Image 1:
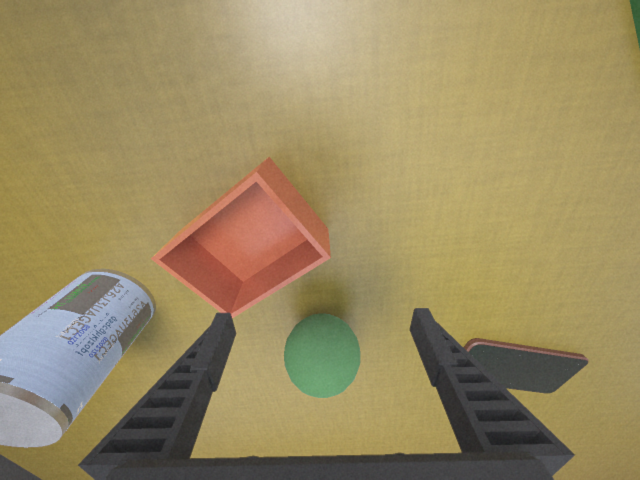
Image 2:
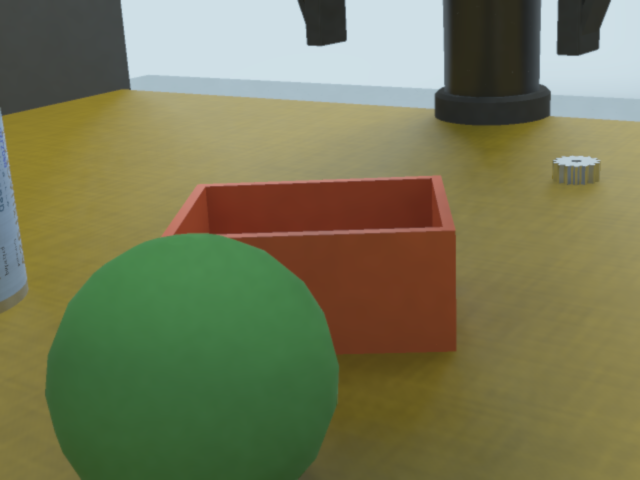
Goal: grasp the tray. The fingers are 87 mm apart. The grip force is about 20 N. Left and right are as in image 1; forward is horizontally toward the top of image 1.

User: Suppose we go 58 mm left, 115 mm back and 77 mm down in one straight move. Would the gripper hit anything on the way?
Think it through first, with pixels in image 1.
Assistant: Path of the gripper's tip: (322, 321) to (261, 343)
Height above the table: 105 mm to 29 mm
After 105 mm, a finger hits the ball at (325, 345).
Answer: Yes
